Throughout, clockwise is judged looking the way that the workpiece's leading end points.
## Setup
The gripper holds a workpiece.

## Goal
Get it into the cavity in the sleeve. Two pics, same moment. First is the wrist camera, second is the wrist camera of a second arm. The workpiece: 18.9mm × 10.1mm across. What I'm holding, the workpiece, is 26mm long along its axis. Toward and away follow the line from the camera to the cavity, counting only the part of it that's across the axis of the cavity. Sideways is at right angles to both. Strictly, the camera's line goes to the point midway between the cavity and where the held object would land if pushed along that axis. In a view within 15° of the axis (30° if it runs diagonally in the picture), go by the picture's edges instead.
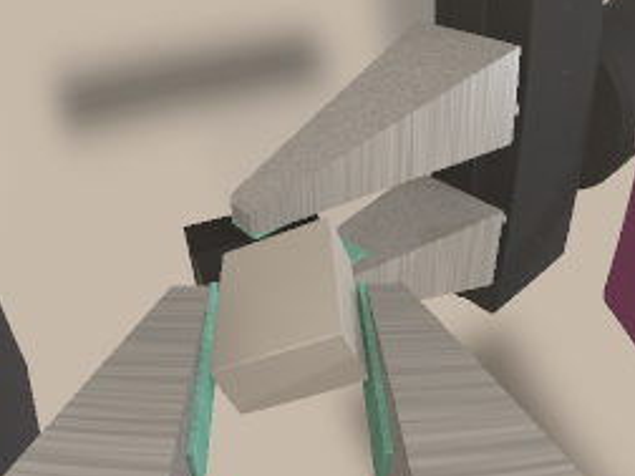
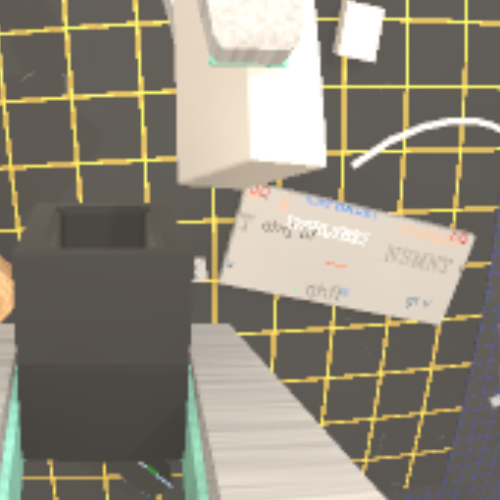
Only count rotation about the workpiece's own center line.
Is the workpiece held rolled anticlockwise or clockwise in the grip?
Anticlockwise
